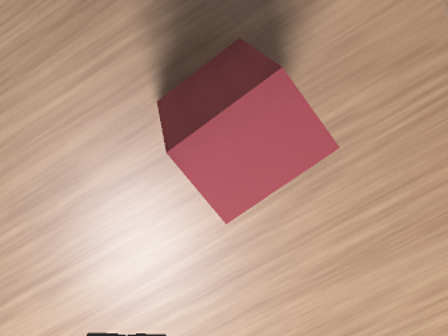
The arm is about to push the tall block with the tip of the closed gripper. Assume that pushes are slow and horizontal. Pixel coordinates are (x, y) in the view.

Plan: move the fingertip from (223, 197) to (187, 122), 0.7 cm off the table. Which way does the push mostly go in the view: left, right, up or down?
up

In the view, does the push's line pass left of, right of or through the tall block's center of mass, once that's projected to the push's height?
Left of it

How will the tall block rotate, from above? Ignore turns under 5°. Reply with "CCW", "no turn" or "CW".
CW
